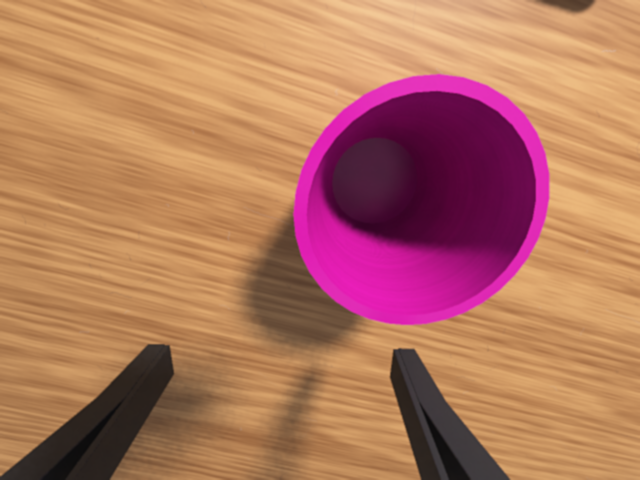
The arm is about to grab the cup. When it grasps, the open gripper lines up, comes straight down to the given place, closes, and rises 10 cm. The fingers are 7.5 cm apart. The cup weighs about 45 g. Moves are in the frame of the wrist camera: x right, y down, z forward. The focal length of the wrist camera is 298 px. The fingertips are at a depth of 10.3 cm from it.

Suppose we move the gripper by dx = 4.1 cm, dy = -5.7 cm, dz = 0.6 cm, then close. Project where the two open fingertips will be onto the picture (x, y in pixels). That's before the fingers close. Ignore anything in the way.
(294, 195) and (499, 200)

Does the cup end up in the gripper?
Yes

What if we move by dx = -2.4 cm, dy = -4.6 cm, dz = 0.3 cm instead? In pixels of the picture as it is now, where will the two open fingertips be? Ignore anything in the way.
(109, 224) and (322, 229)

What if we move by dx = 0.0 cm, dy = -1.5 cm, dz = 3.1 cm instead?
(206, 298) and (374, 301)

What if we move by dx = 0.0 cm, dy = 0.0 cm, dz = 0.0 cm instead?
(172, 358) and (391, 361)

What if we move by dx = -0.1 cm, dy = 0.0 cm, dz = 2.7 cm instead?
(200, 334) and (373, 337)

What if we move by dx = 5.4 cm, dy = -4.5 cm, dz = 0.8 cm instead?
(330, 227) and (531, 232)

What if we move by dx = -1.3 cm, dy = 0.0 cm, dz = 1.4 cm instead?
(157, 345) and (350, 348)
